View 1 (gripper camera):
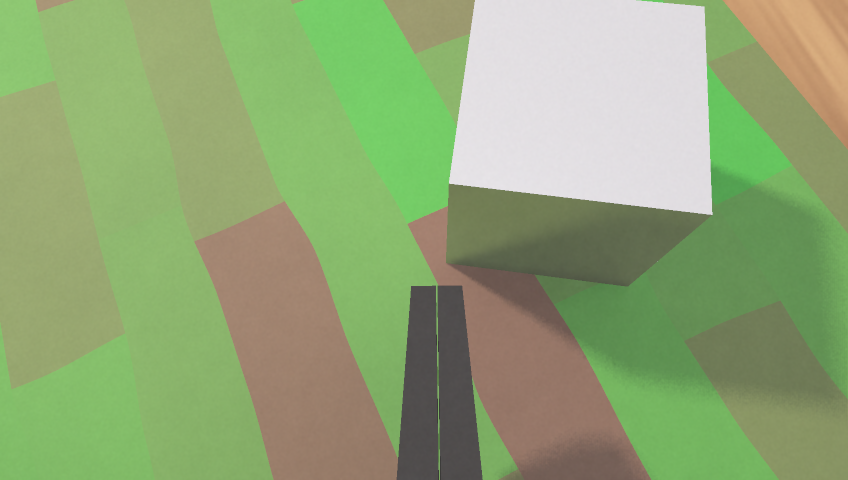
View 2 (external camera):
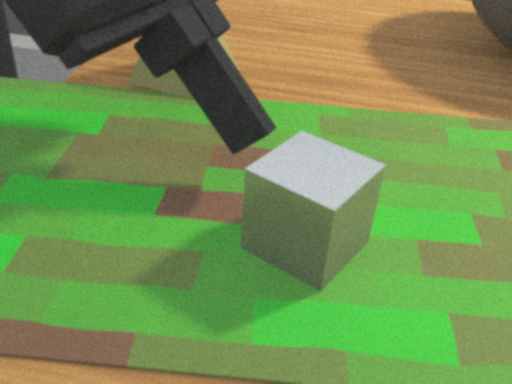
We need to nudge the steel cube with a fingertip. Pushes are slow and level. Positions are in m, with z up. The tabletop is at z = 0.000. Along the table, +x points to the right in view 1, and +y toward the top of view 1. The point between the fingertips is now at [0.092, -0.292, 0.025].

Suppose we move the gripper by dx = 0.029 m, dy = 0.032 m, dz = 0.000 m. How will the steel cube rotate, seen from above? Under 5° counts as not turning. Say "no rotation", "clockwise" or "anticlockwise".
anticlockwise

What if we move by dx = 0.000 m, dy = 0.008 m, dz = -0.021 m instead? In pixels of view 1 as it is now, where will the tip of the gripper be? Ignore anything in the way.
[437, 327]

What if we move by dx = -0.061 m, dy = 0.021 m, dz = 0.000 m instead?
[97, 232]

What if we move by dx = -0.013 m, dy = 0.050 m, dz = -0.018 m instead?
[377, 138]

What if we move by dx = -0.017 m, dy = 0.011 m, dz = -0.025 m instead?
[356, 316]

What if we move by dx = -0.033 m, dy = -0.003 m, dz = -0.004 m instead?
[242, 374]
